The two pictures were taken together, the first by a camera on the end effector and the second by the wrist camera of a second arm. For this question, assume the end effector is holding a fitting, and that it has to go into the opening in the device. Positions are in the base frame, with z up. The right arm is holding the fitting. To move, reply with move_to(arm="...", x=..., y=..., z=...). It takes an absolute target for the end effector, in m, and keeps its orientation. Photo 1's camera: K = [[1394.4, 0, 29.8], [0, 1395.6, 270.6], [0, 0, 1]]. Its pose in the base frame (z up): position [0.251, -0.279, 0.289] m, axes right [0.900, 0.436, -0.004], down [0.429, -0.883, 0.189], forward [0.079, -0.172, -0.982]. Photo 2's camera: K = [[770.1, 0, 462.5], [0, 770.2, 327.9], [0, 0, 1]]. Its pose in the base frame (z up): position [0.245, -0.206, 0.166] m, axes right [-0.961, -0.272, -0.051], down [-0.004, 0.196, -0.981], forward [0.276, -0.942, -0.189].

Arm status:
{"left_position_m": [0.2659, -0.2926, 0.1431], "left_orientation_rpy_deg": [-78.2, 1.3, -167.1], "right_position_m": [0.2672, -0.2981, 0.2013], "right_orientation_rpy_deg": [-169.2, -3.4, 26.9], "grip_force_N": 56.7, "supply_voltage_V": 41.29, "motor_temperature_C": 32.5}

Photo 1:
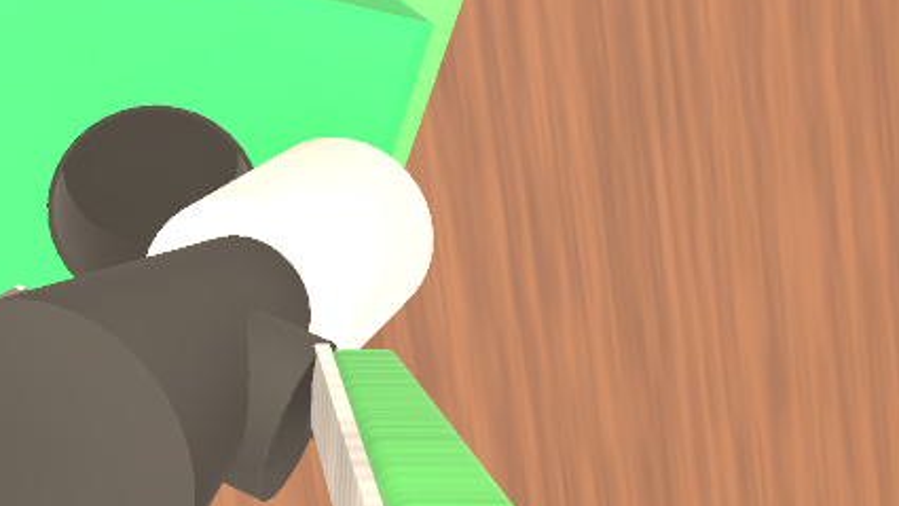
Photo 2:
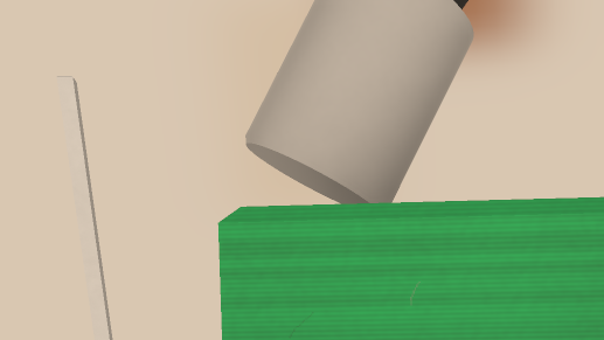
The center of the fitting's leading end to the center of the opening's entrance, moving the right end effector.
move_to(arm="right", x=0.2523, y=-0.3043, z=0.1958)
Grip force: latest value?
56.7 N
